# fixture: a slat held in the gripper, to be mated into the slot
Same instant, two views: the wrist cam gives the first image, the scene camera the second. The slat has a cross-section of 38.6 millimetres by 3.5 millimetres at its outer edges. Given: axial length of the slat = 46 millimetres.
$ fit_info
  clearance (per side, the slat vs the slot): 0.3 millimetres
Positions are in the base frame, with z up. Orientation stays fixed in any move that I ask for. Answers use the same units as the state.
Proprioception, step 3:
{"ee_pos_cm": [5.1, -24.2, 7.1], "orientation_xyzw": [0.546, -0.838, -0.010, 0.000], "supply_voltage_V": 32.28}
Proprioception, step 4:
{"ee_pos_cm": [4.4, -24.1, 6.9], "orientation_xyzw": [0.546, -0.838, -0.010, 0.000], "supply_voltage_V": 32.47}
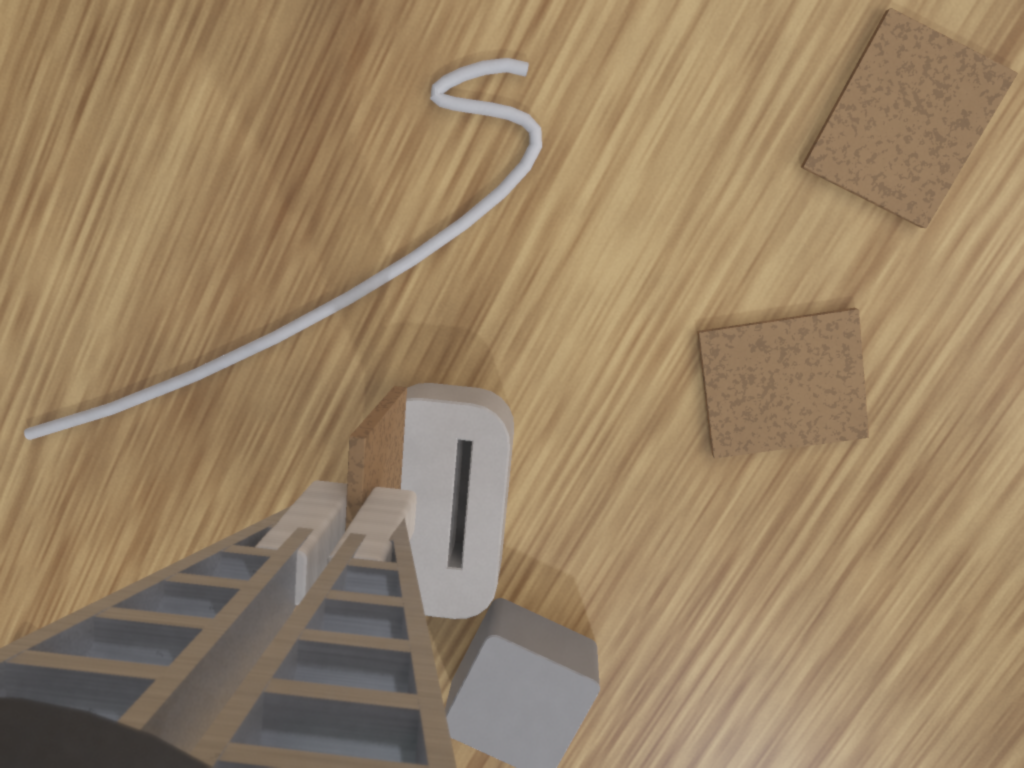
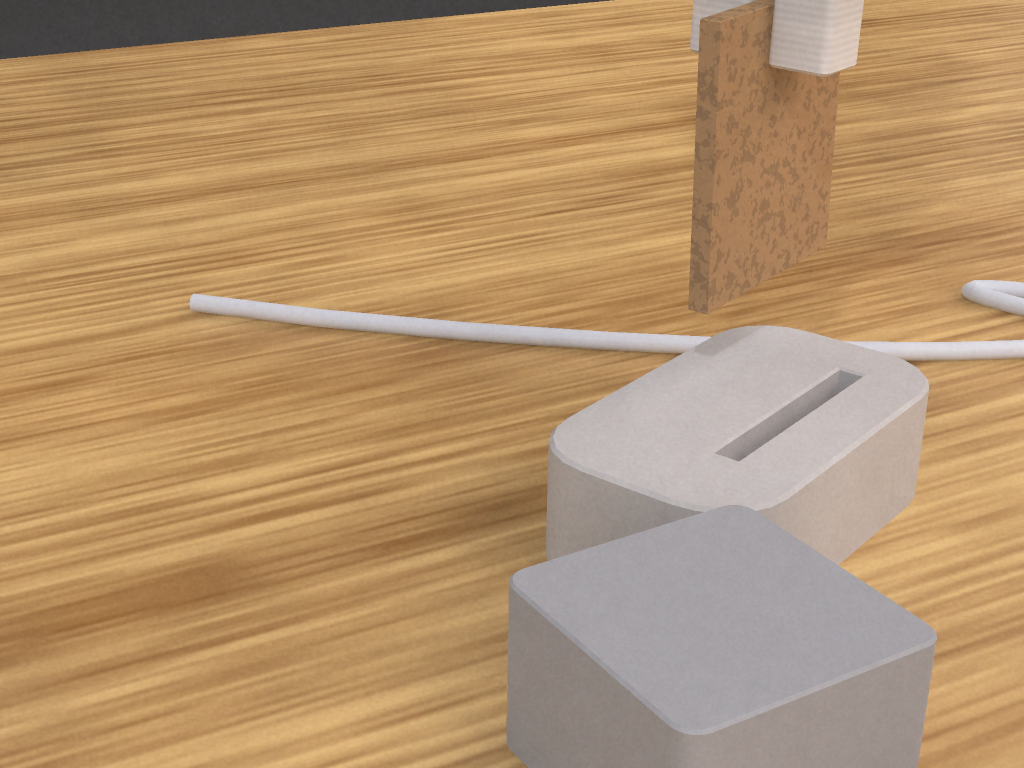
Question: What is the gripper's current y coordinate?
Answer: -24.1 cm

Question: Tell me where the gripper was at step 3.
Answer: [5.1, -24.2, 7.1]

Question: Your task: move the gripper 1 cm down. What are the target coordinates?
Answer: [4.4, -24.1, 5.9]
